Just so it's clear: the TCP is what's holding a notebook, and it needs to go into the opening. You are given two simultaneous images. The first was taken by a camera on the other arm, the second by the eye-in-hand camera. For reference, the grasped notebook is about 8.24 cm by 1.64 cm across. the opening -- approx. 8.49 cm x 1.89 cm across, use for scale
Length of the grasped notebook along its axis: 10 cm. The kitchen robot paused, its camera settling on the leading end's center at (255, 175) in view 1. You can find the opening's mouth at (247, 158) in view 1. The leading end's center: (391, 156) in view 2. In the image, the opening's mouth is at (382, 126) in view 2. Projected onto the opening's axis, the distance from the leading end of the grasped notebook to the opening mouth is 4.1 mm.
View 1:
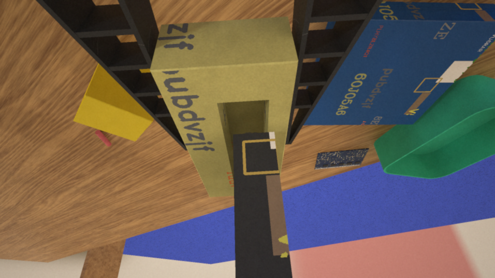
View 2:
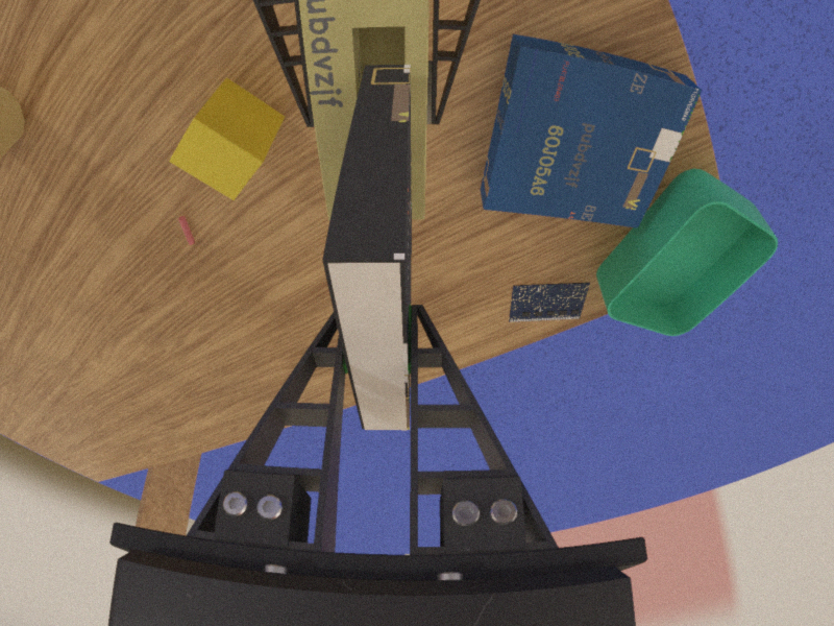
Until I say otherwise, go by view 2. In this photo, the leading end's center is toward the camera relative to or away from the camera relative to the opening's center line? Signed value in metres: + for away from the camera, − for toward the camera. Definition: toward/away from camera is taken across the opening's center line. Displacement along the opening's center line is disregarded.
0.0118
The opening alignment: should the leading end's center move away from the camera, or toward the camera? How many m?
toward, 0.0118 m
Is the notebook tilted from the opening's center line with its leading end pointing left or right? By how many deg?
0°
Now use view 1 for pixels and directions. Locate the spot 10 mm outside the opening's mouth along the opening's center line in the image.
(248, 176)
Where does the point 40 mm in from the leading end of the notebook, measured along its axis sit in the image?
(261, 257)
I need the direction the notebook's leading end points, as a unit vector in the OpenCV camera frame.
[-0.05, -0.84, 0.54]
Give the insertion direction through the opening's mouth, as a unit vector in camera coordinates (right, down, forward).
[-0.04, -0.83, 0.55]
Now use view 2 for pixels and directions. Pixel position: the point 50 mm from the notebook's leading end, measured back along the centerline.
(385, 238)
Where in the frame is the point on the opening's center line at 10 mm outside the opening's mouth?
(380, 138)
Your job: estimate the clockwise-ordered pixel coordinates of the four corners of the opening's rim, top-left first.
(352, 28), (404, 26), (406, 206), (365, 207)
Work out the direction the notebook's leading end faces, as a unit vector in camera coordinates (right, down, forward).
[0.00, -0.79, 0.61]
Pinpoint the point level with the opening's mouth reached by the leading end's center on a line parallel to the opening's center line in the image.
(391, 151)
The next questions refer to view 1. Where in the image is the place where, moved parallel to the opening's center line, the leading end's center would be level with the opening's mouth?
(255, 169)
